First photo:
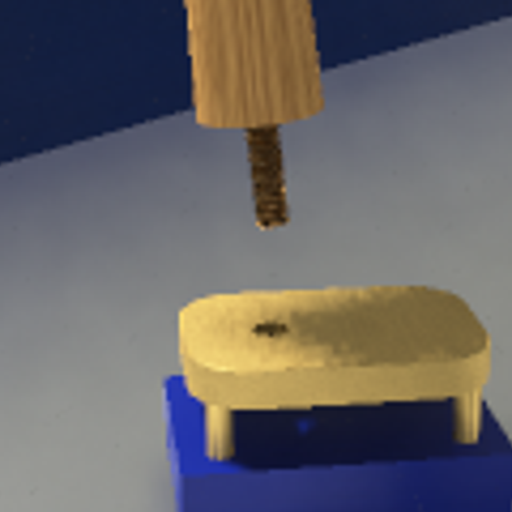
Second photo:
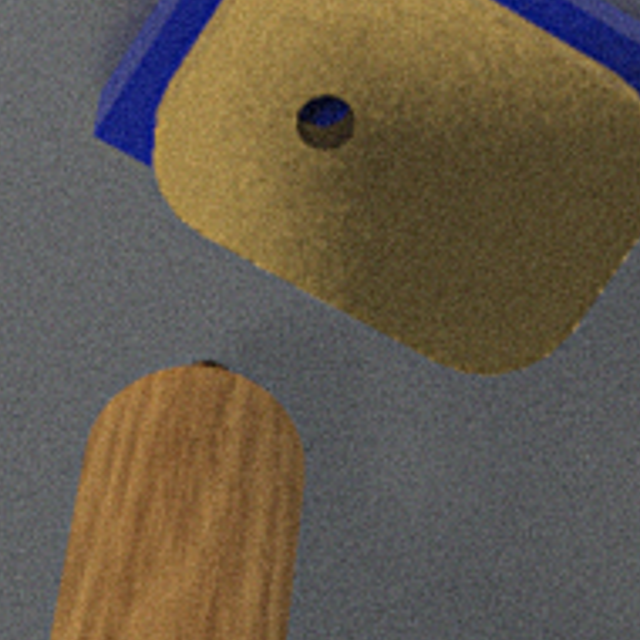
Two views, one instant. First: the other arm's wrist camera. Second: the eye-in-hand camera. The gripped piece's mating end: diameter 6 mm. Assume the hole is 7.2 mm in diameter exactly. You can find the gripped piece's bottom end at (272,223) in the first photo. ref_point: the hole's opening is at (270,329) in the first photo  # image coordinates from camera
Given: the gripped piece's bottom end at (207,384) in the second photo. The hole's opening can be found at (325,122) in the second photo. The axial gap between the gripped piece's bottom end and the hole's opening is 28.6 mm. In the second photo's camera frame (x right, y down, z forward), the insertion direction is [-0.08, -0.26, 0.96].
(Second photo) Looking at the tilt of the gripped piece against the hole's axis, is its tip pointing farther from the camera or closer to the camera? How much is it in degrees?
5° farther

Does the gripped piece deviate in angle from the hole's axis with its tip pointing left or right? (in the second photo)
Right

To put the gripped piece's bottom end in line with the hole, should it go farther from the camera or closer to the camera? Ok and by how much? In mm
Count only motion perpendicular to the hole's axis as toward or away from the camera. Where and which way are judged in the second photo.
17.4 mm closer

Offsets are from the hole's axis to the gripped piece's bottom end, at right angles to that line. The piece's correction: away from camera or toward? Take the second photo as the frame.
Toward the camera.

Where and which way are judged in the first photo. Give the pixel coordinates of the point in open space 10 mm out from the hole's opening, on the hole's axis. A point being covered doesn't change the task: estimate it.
(270,280)

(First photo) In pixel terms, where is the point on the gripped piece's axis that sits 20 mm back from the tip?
(259,107)

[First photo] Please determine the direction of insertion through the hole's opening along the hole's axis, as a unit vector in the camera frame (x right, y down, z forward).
[-0.01, 0.90, 0.43]

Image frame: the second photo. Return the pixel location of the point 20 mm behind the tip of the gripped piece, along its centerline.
(193,474)

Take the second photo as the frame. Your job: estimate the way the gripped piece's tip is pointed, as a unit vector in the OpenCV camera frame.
[-0.02, -0.18, 0.98]

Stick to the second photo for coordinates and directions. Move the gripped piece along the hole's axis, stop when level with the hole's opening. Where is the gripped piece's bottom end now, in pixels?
(208,264)

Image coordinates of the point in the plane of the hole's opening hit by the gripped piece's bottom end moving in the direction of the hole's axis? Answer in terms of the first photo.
(274,375)

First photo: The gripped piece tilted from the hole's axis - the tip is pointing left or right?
Right

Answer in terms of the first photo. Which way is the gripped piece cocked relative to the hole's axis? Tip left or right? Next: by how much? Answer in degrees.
6° right
